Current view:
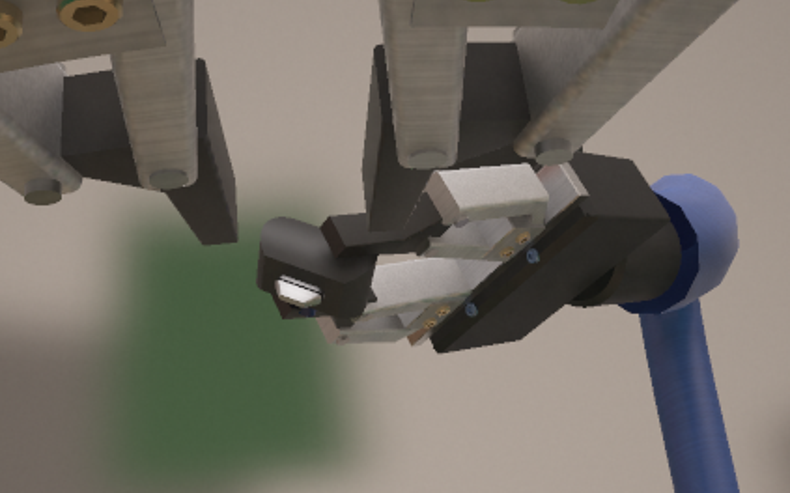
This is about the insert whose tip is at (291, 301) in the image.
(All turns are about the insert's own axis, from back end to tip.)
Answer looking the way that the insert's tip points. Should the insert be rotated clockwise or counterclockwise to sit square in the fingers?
counterclockwise
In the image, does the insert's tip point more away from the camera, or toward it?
toward
